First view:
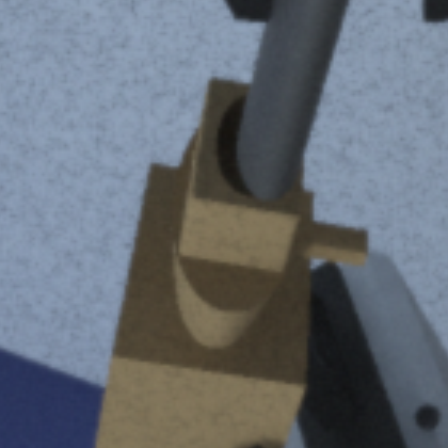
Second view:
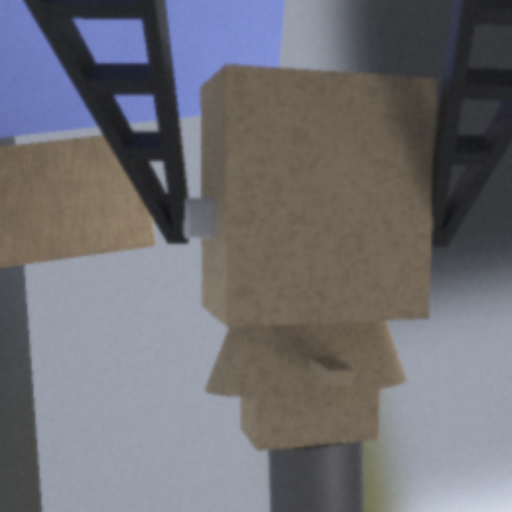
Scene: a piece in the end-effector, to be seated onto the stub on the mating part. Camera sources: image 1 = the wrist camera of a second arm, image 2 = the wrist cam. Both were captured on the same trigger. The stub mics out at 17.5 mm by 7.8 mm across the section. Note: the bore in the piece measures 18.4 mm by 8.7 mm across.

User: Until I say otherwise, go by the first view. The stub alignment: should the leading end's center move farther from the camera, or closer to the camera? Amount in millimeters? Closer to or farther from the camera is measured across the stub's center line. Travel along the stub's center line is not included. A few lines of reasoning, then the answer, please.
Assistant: The first view: leading end at [252, 142], stub at [270, 147]
The second view: leading end at [308, 434], stub at [316, 440]
Let g be the gap along the axis, d the offset away from the first view's camera, and s the offset to the right in the first view
s ≈ -2.1 mm
In the first view it looks 0.0 mm out along the axis: 0.73 g - 0.68 d - 0.01 s = 0.0
In the second view it looks -1.3 mm across the axis (right is positive): -0.92 d + 0.4 s = -1.3
Solving: g = 0.4 mm, d = 0.5 mm
So: Closer, 0.5 mm
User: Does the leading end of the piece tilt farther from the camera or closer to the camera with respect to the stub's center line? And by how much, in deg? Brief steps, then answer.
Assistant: Leading end at [252, 142]
50 mm back along its center line: [190, 393]
If it were straight, that would be at [191, 384]
The difference has a component of 9.5 px closer to the camera
At about 5.79 px/mm, that's 9.5 / 5.79 = 1.6 mm
Its back end leans asin(1.6 / 50) = 2° that way, so its leading end points farther from the camera
So: Farther, 2°
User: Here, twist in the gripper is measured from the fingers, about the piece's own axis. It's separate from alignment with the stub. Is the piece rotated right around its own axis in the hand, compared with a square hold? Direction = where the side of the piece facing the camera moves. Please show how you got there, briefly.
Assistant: Across its leading end, its midline runs from [199, 132] to [305, 152]
Square in the fingers, that would run from [200, 144] to [303, 141]
So it's rolled about 18° left
So: No
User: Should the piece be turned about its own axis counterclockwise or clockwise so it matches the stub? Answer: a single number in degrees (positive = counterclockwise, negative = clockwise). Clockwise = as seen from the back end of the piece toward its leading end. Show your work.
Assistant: Across its leading end, its midline runs from [199, 132] to [305, 152]
Matched to the stub, that would run from [199, 133] to [305, 151]
So it's rolled about 1° counterclockwise
So: -1
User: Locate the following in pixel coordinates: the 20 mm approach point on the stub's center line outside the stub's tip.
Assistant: [241, 256]
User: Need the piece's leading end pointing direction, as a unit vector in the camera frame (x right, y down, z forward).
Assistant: [0.23, -0.74, -0.63]
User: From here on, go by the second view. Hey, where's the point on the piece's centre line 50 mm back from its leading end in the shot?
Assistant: [312, 149]
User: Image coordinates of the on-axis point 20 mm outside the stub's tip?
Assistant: [314, 328]
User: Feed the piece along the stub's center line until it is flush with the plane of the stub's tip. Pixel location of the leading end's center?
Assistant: [308, 437]
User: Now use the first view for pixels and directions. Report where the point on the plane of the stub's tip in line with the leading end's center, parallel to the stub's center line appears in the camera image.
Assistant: [253, 139]
